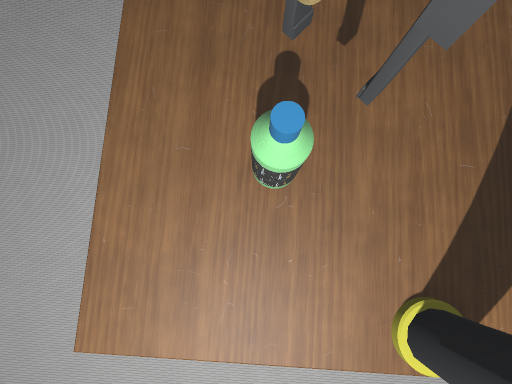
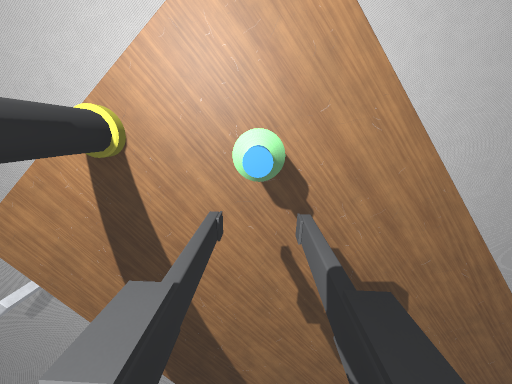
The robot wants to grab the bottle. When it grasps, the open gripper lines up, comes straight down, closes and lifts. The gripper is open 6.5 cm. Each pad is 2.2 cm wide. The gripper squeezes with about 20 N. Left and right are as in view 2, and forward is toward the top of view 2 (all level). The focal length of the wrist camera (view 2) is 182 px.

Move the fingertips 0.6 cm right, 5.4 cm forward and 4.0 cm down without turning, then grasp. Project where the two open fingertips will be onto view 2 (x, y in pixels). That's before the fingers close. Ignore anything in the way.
(233, 156) and (298, 157)

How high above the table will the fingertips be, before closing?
15.4 cm

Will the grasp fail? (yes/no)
no

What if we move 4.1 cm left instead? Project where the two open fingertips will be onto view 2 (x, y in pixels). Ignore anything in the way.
(177, 221) and (249, 224)

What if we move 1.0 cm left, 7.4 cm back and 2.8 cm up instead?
(209, 313) and (284, 317)
